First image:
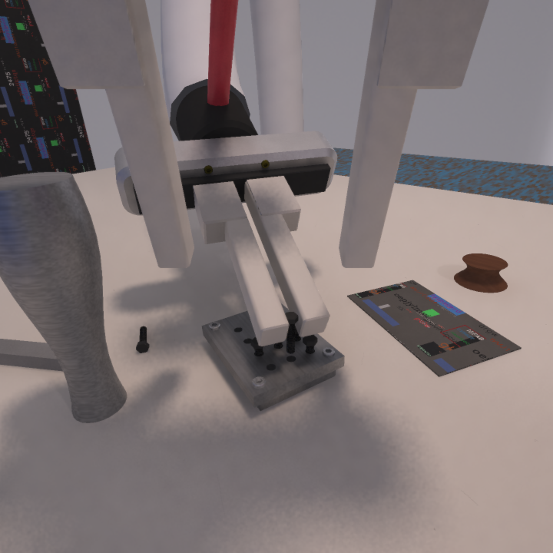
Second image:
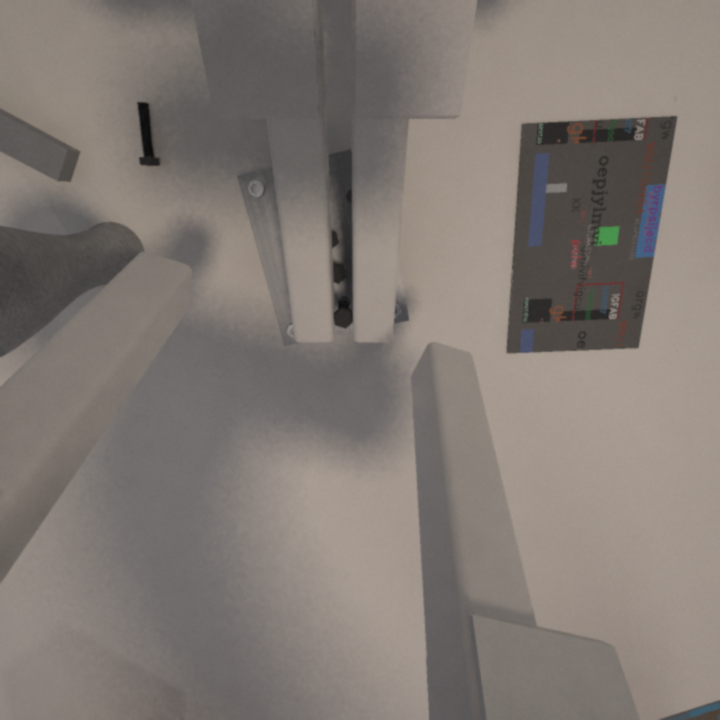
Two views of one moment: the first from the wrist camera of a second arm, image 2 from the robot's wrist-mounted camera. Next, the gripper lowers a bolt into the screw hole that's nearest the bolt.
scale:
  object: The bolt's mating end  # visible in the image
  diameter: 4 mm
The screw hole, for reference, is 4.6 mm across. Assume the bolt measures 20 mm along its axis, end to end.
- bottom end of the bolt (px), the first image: (290,351)
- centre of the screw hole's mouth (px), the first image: (291,358)
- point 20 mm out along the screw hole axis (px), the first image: (290,323)
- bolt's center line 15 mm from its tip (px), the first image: (290,324)
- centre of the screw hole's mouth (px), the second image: (344,301)
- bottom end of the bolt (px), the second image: (343,304)
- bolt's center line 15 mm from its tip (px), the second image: (343,314)
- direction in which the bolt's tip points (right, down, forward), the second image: [-0.02, -0.32, 0.95]
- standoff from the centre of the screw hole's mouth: 4 mm
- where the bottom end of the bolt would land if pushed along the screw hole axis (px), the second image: (343,302)
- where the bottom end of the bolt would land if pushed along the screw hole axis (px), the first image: (290,359)
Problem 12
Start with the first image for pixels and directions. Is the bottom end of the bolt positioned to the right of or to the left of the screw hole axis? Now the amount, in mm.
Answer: 0 mm
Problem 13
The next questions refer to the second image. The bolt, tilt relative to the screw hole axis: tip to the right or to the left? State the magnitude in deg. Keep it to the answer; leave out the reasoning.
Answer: left, 1°
